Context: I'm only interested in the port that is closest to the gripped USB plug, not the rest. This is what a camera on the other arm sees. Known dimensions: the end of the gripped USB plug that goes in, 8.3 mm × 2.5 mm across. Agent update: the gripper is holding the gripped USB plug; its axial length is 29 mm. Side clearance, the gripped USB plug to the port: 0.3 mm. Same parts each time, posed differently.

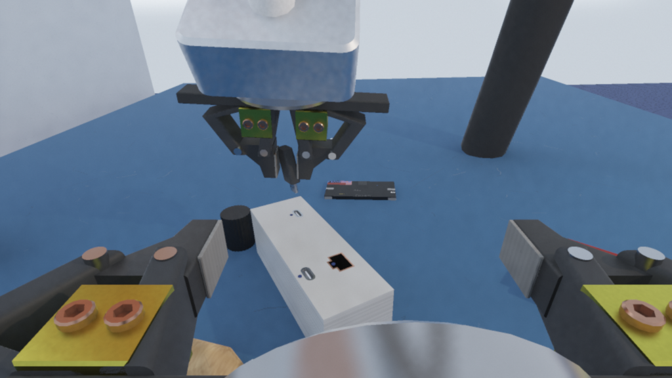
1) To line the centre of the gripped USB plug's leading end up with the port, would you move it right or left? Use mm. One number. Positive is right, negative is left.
0.5
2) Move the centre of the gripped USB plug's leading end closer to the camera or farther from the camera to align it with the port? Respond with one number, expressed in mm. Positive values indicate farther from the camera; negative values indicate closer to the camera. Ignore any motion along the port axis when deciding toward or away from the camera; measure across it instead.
-1.8
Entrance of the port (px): [297, 213]
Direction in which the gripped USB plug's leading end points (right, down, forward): [0.16, 0.89, 0.42]
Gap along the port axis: 15.5 mm

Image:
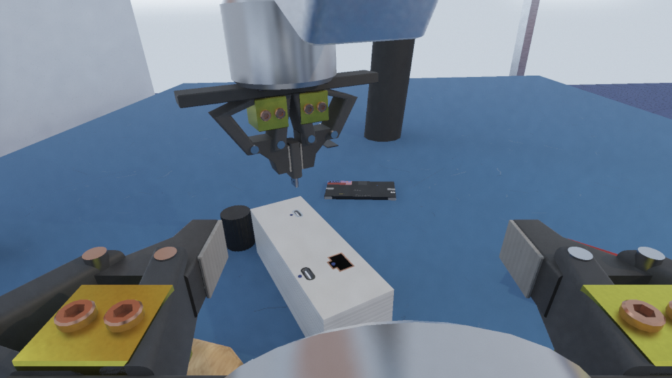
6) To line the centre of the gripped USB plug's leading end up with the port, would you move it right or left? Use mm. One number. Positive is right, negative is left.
0.0
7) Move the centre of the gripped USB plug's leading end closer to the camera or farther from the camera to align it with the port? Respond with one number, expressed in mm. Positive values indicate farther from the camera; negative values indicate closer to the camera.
0.0
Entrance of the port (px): [297, 213]
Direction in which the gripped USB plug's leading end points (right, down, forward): [0.03, 0.89, 0.46]
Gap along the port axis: 20.5 mm

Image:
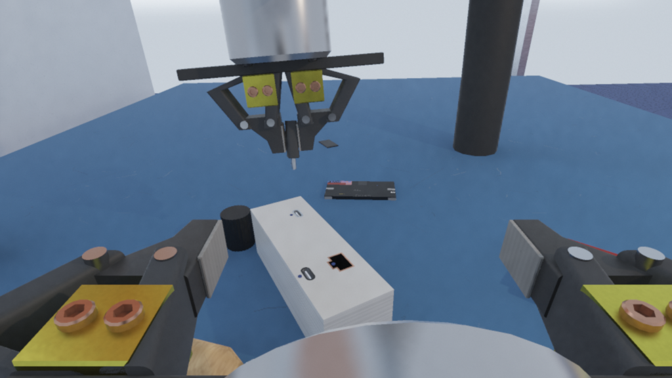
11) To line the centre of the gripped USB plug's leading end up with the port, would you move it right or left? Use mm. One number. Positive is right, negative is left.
-0.3
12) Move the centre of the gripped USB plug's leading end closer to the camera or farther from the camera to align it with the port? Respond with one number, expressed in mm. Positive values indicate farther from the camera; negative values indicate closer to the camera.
-2.7
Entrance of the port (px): [297, 213]
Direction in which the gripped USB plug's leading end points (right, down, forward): [0.04, 0.97, 0.22]
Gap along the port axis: 30.6 mm

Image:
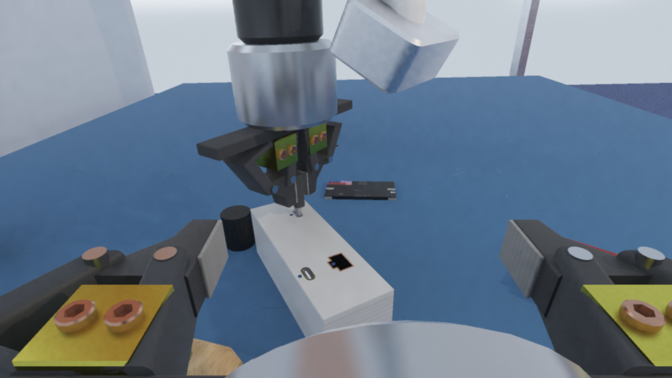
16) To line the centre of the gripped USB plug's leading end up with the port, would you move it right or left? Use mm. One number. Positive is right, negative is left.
-0.3
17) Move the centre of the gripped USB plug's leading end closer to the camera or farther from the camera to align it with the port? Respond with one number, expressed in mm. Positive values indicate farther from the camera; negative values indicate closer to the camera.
0.0
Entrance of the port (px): [297, 213]
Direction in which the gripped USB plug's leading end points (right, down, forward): [0.03, 0.88, 0.46]
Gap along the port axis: 0.2 mm

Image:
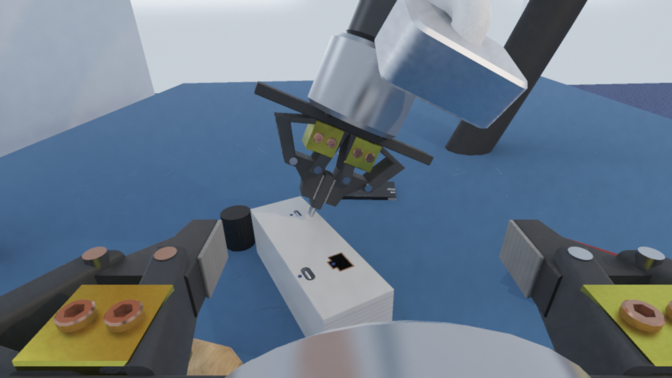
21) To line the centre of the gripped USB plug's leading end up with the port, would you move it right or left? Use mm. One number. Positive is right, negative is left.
-8.1
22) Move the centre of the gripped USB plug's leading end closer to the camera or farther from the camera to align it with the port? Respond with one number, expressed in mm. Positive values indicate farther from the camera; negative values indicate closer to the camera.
8.5
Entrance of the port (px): [297, 213]
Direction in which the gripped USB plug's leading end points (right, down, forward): [-0.40, 0.88, 0.27]
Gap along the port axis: 3.3 mm

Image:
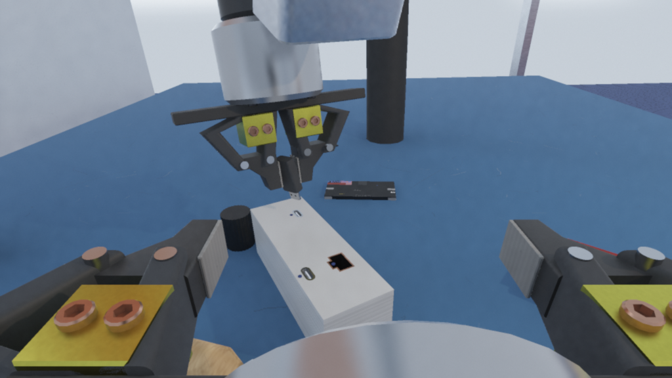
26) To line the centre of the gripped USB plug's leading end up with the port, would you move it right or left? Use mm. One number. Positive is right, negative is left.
0.1
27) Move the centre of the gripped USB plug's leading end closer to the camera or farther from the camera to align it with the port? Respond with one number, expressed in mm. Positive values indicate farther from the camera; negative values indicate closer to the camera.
-1.4
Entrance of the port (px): [297, 213]
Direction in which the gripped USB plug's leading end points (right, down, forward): [0.20, 0.83, 0.53]
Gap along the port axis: 10.3 mm

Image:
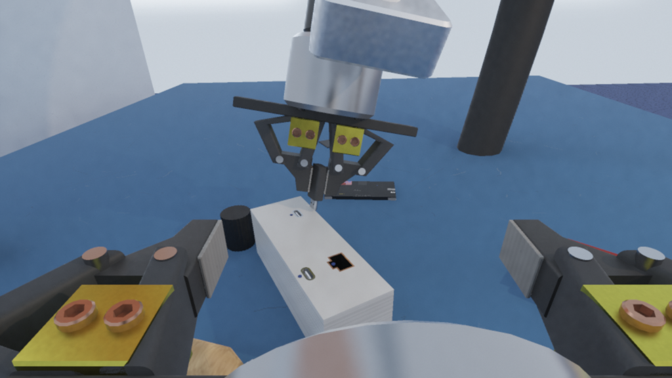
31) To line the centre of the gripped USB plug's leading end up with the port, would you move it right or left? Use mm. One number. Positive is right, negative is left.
-10.5
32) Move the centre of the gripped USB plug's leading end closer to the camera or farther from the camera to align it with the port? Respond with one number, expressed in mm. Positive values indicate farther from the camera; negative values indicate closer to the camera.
-2.9
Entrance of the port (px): [297, 213]
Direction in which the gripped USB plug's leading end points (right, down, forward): [-0.17, 0.95, 0.26]
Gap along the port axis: 1.2 mm

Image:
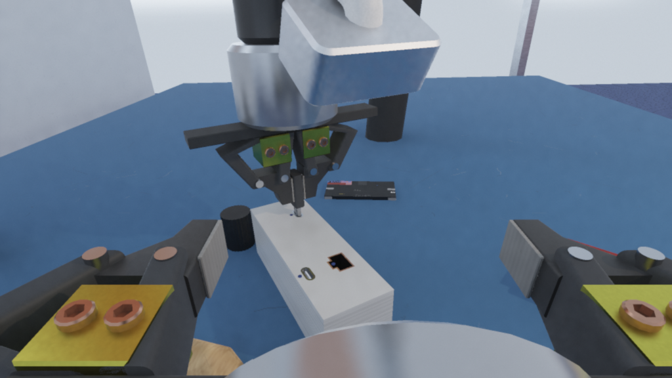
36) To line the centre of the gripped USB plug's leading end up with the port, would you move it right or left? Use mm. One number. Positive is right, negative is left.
0.0
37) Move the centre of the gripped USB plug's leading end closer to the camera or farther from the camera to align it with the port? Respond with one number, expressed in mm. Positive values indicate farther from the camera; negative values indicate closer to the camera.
0.1
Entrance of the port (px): [297, 213]
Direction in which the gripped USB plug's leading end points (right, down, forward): [0.03, 0.89, 0.46]
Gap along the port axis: 0.2 mm
